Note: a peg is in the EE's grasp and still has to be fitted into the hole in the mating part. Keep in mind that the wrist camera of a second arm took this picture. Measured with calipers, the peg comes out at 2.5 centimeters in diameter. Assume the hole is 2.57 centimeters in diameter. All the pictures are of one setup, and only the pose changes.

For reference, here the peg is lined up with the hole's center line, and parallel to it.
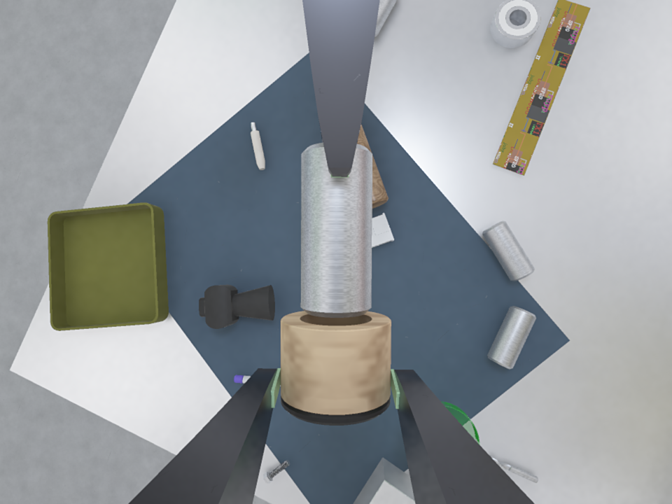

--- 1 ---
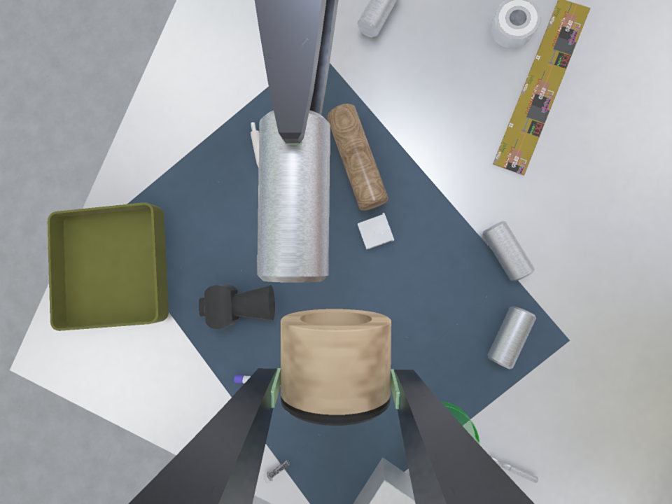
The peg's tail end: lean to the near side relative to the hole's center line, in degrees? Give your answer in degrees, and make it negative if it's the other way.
-2
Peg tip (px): (293, 280)
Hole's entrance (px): (335, 318)
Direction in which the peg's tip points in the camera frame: [-0.01, 1.00, -0.02]

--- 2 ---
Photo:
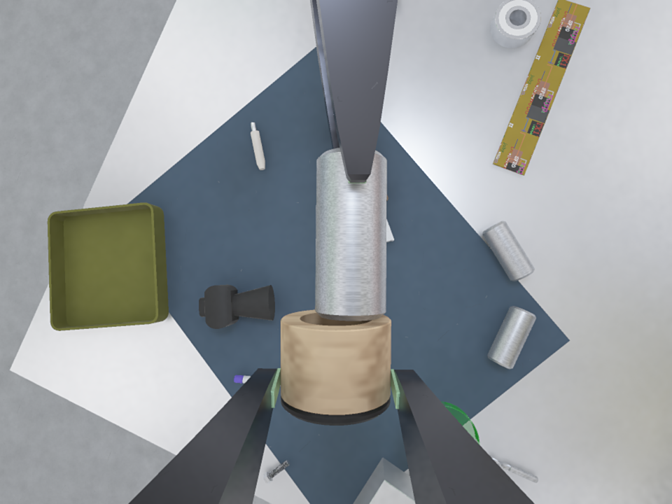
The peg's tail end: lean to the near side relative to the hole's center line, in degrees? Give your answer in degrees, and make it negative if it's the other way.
-3
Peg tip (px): (350, 316)
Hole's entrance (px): (335, 318)
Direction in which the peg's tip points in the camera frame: [-0.01, 1.00, -0.03]

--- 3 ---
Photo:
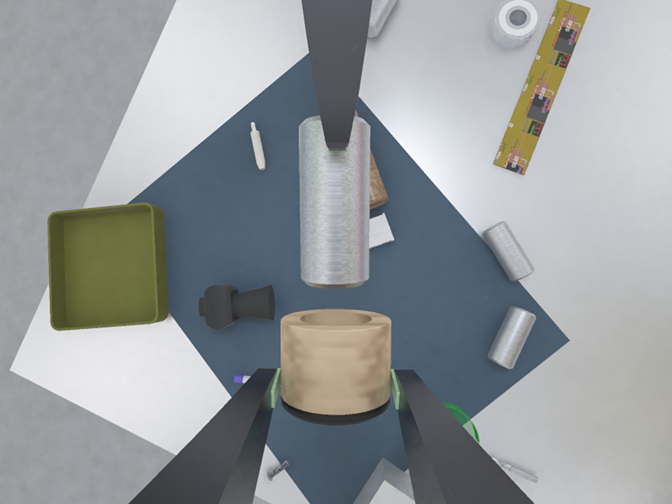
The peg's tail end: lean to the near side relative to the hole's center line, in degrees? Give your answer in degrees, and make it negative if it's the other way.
+6
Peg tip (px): (335, 282)
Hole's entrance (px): (335, 318)
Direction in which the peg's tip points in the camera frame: [0.00, 0.99, 0.12]
